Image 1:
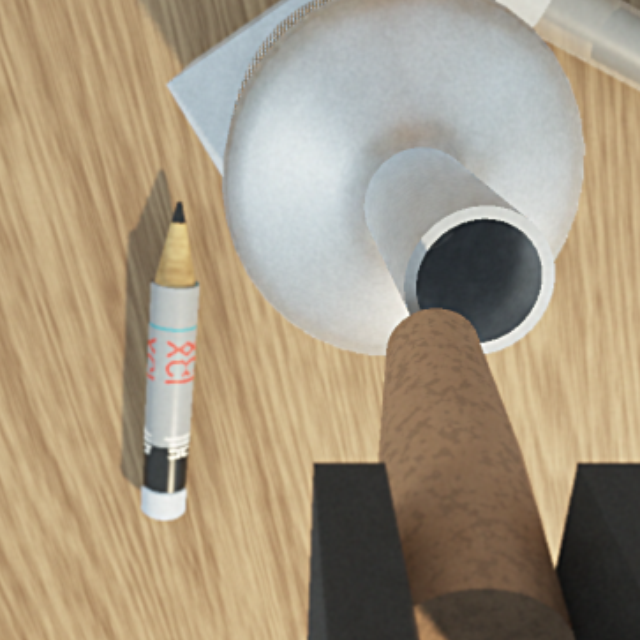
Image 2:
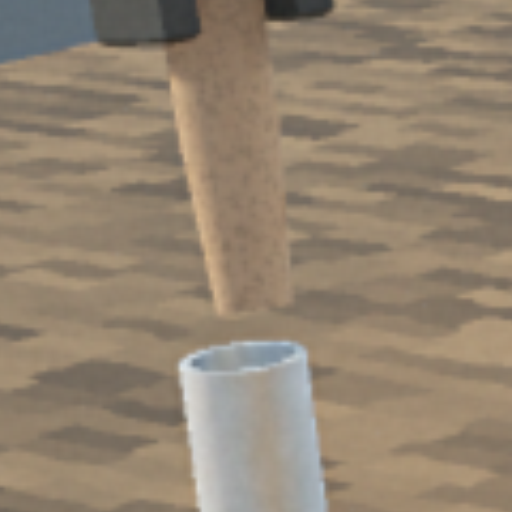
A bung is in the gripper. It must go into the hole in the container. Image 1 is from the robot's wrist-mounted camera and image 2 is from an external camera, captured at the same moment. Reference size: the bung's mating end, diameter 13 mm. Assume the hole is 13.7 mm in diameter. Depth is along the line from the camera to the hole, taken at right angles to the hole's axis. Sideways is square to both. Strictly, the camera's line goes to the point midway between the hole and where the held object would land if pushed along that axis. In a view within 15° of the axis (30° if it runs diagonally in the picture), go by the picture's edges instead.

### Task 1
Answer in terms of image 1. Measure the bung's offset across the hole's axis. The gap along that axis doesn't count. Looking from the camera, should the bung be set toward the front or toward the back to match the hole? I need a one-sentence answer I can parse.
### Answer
It should be set toward the front.

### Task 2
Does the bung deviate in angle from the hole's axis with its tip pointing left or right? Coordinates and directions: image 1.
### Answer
Right

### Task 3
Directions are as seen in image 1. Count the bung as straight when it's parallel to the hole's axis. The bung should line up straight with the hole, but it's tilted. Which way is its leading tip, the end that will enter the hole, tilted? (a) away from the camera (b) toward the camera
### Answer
b

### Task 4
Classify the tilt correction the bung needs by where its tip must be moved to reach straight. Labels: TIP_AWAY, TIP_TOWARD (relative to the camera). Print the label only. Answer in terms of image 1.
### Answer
TIP_AWAY

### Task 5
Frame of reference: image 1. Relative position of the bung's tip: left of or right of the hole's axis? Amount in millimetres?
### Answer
7.8 mm left
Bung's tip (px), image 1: [432, 350]
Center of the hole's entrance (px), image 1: [479, 282]
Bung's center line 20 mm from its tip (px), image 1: [448, 458]
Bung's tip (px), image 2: [255, 309]
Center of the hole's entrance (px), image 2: [242, 357]
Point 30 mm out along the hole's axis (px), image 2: [212, 128]
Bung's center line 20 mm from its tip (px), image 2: [233, 156]
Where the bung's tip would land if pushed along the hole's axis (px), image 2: [259, 341]
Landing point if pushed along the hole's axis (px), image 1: [426, 337]
